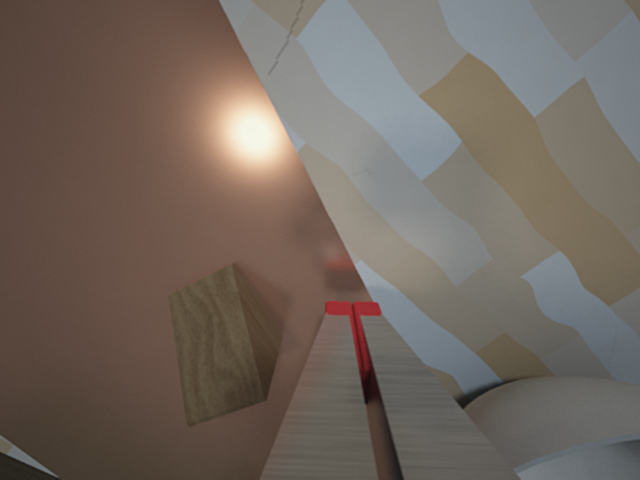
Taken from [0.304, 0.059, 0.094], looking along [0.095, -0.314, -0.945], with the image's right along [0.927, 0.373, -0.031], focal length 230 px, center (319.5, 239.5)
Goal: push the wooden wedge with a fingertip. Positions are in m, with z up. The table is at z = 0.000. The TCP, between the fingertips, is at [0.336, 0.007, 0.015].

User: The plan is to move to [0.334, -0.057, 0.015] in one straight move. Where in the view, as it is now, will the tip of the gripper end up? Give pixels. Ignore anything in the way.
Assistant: [293, 414]

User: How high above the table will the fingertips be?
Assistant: 0.015 m

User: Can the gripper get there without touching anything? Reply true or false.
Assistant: true

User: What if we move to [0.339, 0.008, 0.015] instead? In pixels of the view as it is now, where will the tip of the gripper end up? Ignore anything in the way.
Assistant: [358, 316]
